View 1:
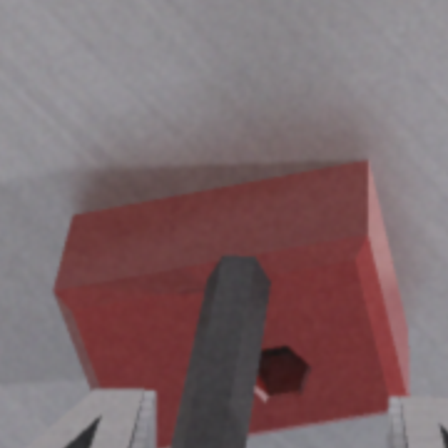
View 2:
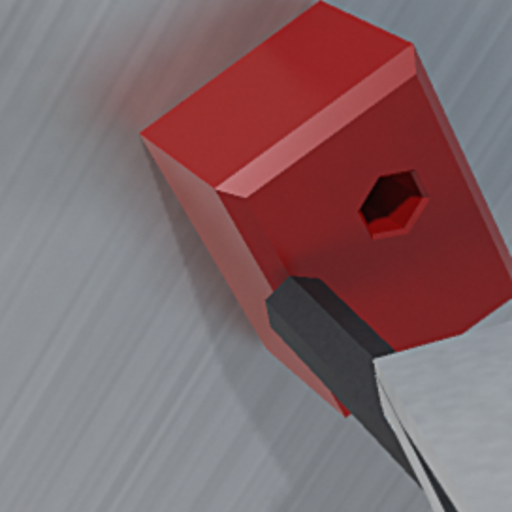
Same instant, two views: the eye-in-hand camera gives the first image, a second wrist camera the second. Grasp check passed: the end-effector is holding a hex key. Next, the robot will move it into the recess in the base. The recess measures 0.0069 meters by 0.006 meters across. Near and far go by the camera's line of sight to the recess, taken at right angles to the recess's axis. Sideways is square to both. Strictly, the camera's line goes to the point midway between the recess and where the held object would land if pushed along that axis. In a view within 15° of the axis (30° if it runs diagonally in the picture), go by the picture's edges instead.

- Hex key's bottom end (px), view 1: (239, 278)
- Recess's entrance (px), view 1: (276, 373)
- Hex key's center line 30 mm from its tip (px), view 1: (208, 444)
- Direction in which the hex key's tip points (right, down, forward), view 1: [0.05, -0.58, 0.81]
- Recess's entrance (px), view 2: (394, 204)
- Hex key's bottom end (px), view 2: (292, 300)
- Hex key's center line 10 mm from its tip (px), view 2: (347, 355)
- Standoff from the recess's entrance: 2 mm
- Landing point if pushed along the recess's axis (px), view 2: (281, 291)
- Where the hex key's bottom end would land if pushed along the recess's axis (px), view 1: (240, 268)
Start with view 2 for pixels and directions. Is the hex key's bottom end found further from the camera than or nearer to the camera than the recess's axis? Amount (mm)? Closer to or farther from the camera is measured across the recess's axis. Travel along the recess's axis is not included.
Nearer, 4 mm
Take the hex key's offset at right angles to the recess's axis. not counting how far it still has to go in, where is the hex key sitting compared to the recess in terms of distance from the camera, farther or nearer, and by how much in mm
nearer, 4 mm
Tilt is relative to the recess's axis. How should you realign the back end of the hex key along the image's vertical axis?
Tilt it up
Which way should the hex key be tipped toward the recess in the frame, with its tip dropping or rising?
dropping
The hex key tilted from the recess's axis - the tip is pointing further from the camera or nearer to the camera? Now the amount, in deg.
Further, 1 degree
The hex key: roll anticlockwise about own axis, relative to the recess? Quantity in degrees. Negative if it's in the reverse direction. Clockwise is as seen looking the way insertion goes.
-14
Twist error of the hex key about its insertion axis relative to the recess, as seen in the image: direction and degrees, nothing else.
clockwise 14°
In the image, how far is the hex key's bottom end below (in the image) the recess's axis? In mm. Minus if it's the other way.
13
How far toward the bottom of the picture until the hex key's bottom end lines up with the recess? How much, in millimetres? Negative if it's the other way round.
-13
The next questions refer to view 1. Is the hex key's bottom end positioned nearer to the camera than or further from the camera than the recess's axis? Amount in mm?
Nearer, 13 mm
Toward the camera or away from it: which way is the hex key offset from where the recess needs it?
Toward
